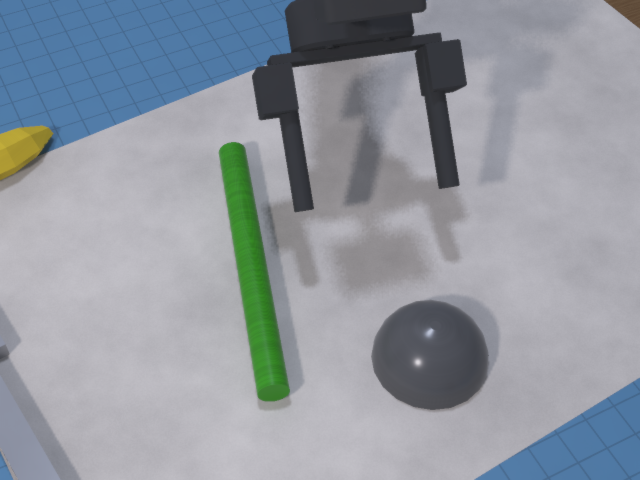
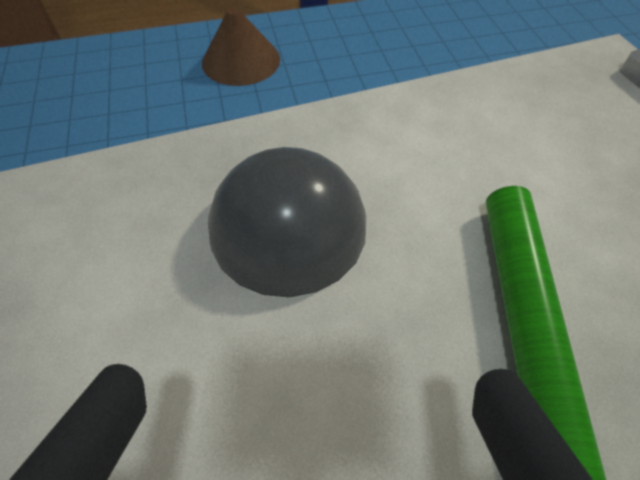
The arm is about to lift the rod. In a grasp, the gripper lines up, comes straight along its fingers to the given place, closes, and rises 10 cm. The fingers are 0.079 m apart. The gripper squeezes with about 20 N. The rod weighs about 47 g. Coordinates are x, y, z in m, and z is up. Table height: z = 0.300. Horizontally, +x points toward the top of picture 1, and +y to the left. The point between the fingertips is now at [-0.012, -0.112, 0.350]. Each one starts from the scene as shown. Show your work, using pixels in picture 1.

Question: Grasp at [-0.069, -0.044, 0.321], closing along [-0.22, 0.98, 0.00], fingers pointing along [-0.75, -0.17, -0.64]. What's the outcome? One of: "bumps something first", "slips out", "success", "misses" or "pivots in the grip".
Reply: Open fingertips: [195, 314] and [328, 291]
Their height above the table: 0.021 m
Way in: clear.
The fingers overlap it by 0.006 m from their tips.
They meet a corner or a slope.
That's too steep for friction to hold.
Answer: slips out

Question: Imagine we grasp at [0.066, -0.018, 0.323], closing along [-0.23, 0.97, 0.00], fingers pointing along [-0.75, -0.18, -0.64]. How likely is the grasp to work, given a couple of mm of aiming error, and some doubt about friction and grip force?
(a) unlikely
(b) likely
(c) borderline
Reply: Open fingertips: [171, 145] and [288, 127]
Their height above the table: 0.023 m
Way in: clear.
Between the pads: nothing. They close 0.004 m short of it.
Answer: a

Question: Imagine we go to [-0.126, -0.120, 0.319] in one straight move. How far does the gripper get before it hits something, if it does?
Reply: Path of the gripper's tip: [377, 199] to [394, 391]
Height above the table: 0.050 m to 0.019 m
After 0.078 m, a finger hits the dome at [453, 308].
Answer: About 0.078 m

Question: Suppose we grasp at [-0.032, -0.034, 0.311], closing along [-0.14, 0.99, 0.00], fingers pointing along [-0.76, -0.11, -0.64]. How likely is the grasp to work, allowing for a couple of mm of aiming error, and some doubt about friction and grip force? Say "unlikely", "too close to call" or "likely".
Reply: Open fingertips: [185, 270] and [312, 256]
Their height above the table: 0.011 m
Way in: clear.
The fingers overlap it by 0.022 m from their tips.
Width at the pads: 0.017 m
Once gripped, the pads press on it head-on.
Weight: about 47 g
Center of mass: [251, 261]
The pads can hold that.
Answer: likely
